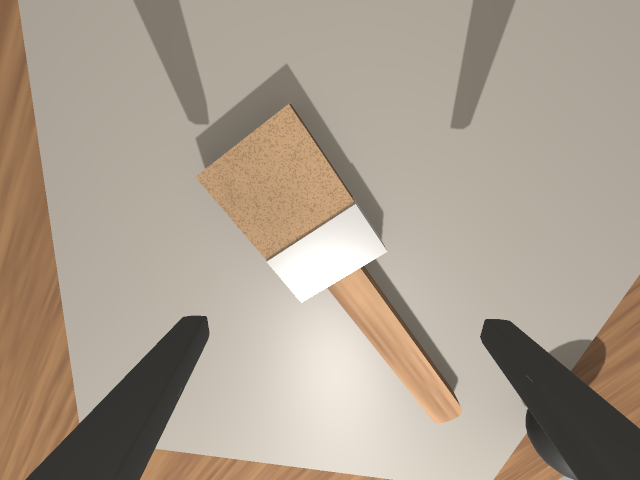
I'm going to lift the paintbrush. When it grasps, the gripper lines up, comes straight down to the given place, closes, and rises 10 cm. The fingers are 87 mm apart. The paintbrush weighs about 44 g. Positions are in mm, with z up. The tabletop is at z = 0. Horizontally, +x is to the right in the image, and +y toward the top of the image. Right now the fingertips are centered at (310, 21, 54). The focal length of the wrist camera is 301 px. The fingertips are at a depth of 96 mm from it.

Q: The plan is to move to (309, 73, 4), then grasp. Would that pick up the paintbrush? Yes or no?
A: No

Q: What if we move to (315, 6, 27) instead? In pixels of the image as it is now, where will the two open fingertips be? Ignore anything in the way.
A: (245, 314) and (452, 316)

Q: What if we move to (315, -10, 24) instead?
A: (252, 339) and (445, 341)
